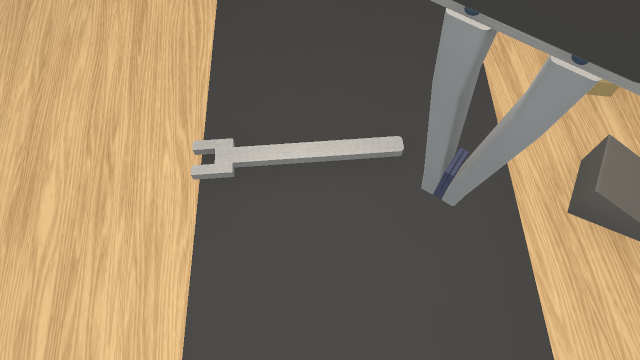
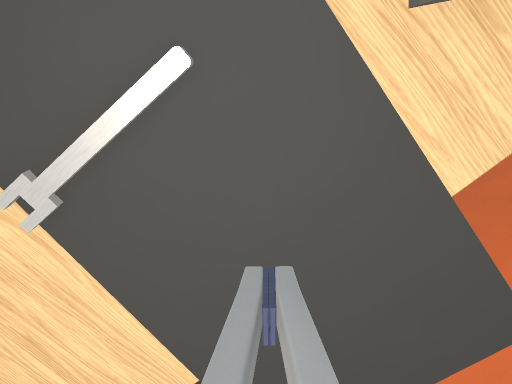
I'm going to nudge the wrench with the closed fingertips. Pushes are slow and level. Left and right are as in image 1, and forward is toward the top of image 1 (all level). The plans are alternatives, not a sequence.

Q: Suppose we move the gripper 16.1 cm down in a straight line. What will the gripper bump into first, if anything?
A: The table

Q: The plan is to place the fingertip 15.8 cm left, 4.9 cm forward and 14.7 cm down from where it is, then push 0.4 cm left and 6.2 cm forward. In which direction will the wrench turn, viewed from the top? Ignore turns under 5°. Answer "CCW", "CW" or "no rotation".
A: CW

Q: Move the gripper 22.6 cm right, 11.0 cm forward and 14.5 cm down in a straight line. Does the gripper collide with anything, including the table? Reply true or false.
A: true

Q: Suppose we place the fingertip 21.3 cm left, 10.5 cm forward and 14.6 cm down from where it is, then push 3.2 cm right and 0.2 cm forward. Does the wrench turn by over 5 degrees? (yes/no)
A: no
